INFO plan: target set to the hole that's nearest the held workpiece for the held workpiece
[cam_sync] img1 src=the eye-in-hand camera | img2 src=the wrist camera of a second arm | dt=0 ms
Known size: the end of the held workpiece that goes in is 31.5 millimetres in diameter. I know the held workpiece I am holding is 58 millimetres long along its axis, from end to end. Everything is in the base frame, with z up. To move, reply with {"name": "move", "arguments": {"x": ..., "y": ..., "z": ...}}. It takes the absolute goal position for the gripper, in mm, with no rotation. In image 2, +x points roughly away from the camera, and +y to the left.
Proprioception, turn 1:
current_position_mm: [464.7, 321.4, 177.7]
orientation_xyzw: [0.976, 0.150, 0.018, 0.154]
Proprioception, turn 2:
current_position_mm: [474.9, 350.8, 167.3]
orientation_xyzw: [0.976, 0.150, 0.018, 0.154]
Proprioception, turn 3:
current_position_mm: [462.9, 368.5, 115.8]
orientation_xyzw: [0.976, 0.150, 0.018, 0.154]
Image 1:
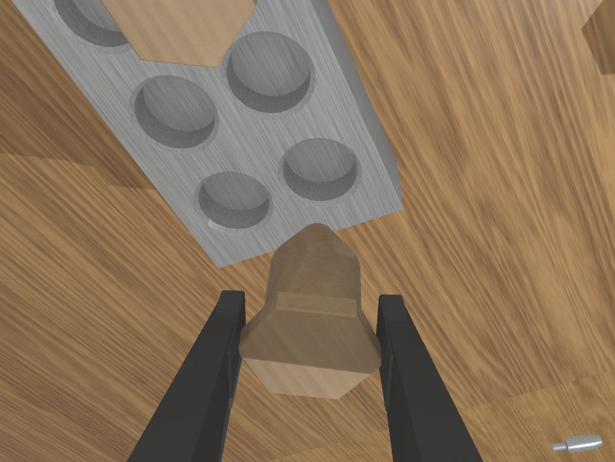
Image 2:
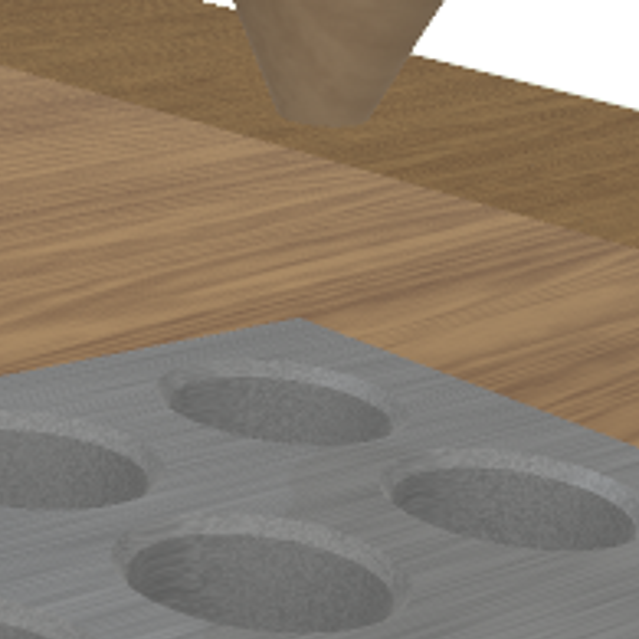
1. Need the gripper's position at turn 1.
[464.7, 321.4, 177.7]

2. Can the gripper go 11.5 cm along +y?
{"name": "move", "arguments": {"x": 462.9, "y": 483.5, "z": 115.8}}
